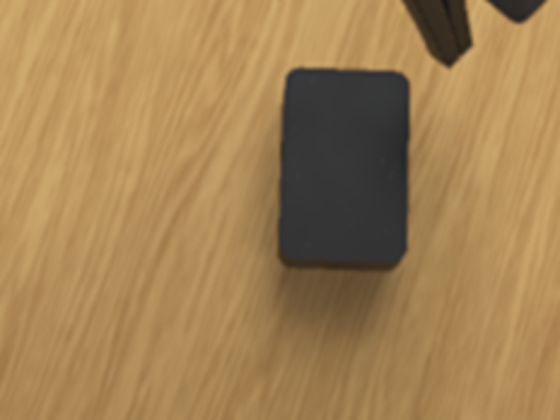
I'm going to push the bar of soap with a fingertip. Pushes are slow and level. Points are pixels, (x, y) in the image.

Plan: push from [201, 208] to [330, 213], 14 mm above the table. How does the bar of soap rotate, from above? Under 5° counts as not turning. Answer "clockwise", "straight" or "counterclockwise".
counterclockwise

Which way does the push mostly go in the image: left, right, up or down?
right
